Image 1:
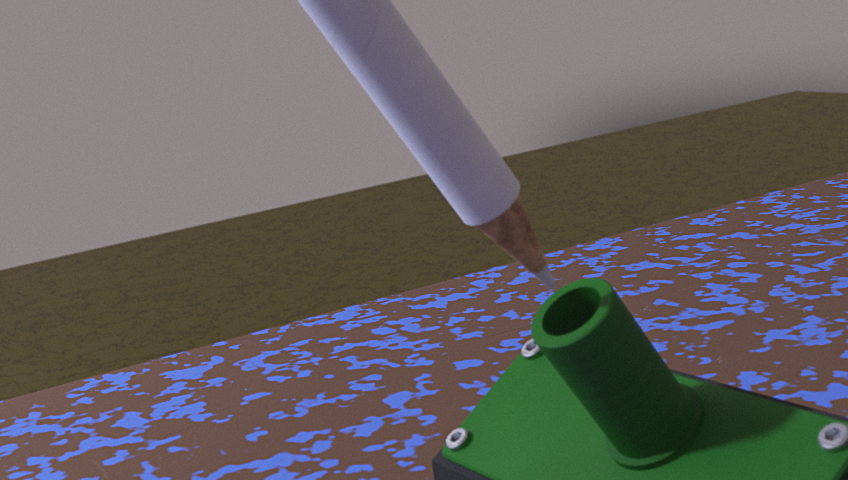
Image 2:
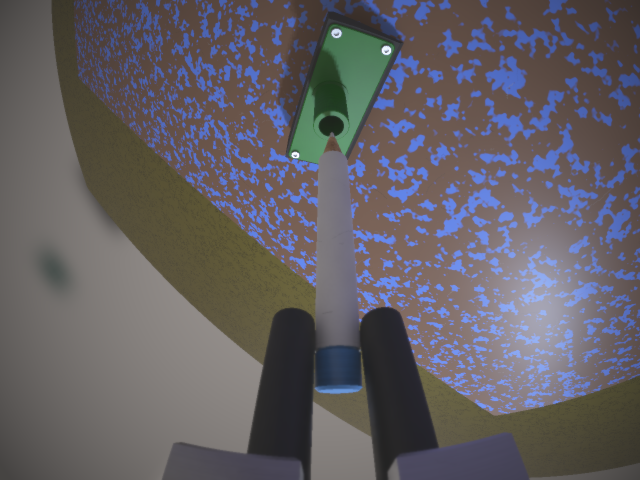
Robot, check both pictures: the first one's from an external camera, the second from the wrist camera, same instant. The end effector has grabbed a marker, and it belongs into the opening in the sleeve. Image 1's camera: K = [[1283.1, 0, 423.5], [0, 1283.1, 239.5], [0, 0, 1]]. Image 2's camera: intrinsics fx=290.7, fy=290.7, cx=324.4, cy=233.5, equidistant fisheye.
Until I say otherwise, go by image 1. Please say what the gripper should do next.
It's lined up and straight, so guide it straight in.
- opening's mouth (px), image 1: (570, 310)
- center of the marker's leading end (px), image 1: (553, 287)
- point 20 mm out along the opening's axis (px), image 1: (525, 248)
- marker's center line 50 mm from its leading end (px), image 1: (429, 117)
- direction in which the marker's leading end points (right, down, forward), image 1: [0.55, 0.70, 0.46]
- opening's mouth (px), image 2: (331, 126)
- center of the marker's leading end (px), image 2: (331, 133)
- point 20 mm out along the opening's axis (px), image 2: (332, 145)
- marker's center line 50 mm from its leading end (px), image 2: (334, 196)
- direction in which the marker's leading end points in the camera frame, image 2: [0.00, -0.80, 0.60]
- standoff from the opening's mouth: 7.8 mm
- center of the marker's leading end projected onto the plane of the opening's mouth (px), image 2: (331, 126)
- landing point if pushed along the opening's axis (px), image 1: (570, 311)
